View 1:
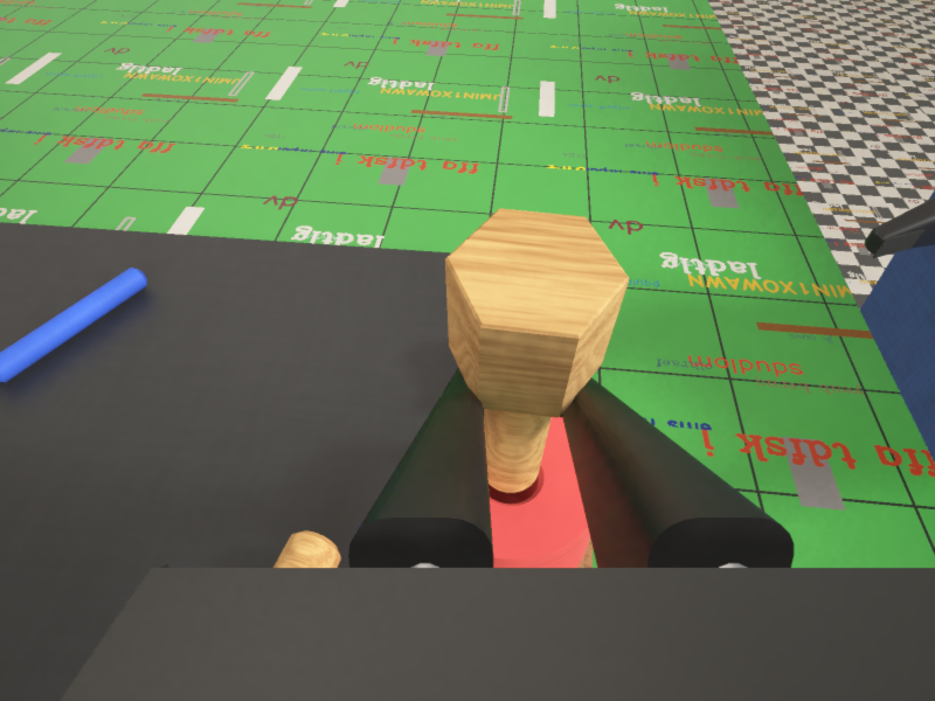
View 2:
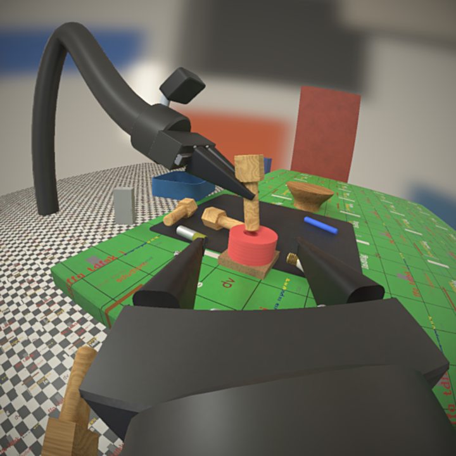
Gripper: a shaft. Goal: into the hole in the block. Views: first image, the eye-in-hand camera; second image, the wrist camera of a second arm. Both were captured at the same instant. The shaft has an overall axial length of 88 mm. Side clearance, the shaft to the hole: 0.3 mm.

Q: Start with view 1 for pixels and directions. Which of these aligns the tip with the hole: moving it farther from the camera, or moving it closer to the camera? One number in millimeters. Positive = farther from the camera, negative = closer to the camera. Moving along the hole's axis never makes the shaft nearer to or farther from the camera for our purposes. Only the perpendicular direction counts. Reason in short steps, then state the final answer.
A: View 1: tip at (509, 467), hole at (508, 474)
View 2: tip at (252, 229), hole at (251, 232)
Let g be the gap along the axis, d the offset away from view 1's camera, and s the offset to the right in view 1
s ≈ -0.1 mm
In view 1 it looks 2.2 mm out along the axis: 0.55 g + 0.84 d = 2.2
In view 2 it looks 3.7 mm out along the axis: 0.92 g - 0.13 d - 0.37 s = 3.7
Solving: g = 4.0 mm, d = 0.0 mm
So: 0.0
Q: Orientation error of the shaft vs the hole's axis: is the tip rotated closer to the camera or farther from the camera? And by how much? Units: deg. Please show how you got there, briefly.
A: If it were straight, the shaft would be seen about 34° from end-on
It's seen about 24° from end-on
Its rear end leans 34 - 24 = 10° closer to the camera, so its tip points farther from the camera
So: Farther, 10 degrees
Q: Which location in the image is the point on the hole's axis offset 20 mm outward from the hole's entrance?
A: (513, 434)
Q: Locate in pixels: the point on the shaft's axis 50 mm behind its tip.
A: (521, 378)
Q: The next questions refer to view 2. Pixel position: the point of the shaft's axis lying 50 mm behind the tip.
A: (250, 188)
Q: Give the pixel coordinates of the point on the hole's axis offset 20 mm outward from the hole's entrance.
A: (254, 217)
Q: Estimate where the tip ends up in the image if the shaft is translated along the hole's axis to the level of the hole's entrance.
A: (251, 232)
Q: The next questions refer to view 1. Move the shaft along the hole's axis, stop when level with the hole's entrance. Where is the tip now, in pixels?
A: (508, 474)
